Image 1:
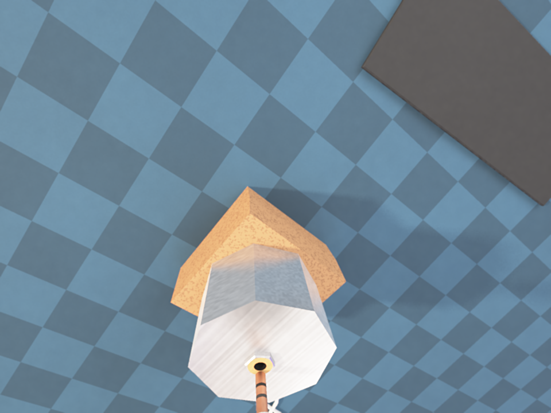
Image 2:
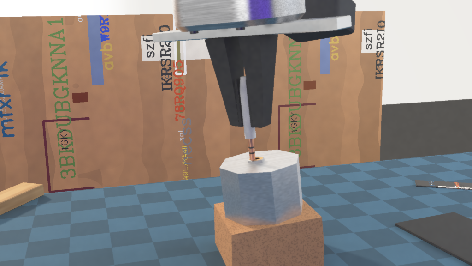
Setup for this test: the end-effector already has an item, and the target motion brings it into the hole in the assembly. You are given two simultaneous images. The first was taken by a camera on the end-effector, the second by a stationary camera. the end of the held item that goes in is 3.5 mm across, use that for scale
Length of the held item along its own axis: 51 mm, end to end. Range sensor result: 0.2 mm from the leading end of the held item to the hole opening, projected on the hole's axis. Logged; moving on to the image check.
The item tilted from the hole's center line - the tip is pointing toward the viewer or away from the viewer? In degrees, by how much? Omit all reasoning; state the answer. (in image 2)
Away, 1°
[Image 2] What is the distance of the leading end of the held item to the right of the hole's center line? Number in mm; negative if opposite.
-2.1
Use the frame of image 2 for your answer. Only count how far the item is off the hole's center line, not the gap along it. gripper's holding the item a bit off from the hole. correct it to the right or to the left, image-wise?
to the right
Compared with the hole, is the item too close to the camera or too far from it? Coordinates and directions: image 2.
Too close
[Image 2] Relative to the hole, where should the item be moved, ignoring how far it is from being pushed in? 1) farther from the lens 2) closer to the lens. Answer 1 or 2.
1
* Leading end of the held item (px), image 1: (260, 373)
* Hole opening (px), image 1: (260, 366)
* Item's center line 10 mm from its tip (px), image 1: (261, 404)
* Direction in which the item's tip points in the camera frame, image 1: [-0.10, -0.42, 0.90]
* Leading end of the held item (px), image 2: (252, 160)
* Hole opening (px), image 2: (256, 158)
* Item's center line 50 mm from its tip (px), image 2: (244, 78)
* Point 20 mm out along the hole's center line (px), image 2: (252, 126)
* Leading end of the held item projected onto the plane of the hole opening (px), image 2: (252, 160)
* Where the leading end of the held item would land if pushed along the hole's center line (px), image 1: (260, 373)
